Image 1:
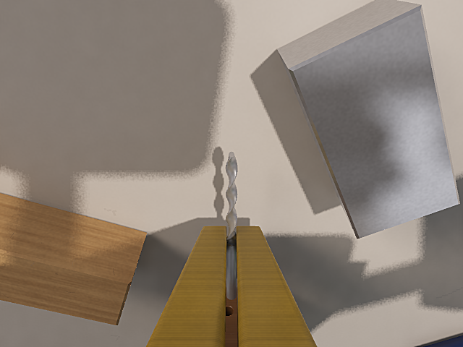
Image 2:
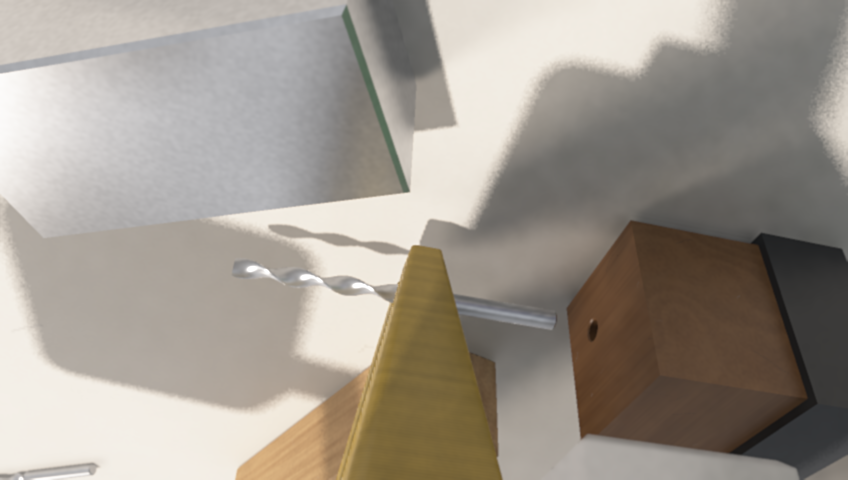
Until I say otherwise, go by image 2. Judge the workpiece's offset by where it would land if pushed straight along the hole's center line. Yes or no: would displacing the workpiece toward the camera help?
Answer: No
